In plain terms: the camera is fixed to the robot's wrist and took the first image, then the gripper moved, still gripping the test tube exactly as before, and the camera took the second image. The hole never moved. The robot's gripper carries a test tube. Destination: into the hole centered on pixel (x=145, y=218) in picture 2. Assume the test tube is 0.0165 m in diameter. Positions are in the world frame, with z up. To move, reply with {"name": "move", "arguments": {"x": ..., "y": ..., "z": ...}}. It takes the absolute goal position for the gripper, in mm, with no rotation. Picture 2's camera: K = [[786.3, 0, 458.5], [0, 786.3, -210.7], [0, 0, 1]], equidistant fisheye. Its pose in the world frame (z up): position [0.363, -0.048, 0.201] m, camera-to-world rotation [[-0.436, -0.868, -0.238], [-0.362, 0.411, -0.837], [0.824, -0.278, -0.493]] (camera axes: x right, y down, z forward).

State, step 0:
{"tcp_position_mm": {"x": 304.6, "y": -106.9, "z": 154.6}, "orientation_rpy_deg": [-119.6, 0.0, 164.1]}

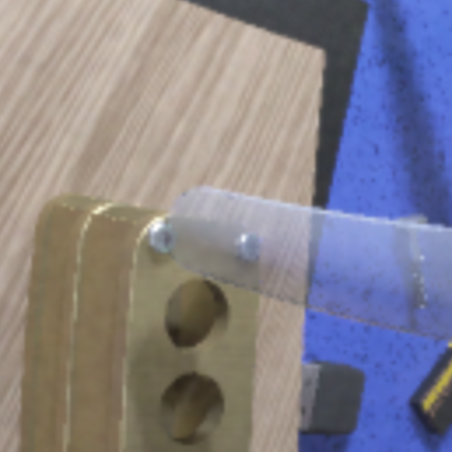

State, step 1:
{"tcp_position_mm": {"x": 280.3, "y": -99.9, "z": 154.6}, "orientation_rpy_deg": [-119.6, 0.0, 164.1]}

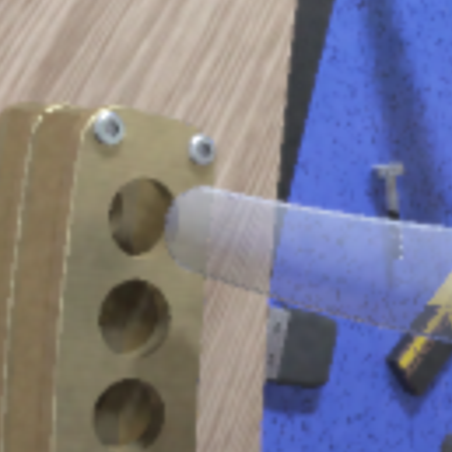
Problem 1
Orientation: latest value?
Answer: [-119.6, 0.0, 164.1]
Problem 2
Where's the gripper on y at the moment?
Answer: -99.9 mm
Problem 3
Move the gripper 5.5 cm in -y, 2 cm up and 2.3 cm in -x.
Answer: {"name": "move", "arguments": {"x": 257.3, "y": -154.9, "z": 174.6}}
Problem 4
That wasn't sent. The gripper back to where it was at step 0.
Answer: {"name": "move", "arguments": {"x": 304.6, "y": -106.9, "z": 154.6}}
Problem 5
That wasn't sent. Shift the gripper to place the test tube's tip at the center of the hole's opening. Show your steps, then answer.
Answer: Now at {"x": 280.3, "y": -99.9, "z": 154.6}
Move by {"x": 0.0, "y": 0.0, "z": -17.6}
x: 280.3 + 0.0 = 280.3
y: -99.9 + 0.0 = -99.9
z: 154.6 - 17.6 = 137.0
So: {"name": "move", "arguments": {"x": 280.3, "y": -99.9, "z": 137.0}}
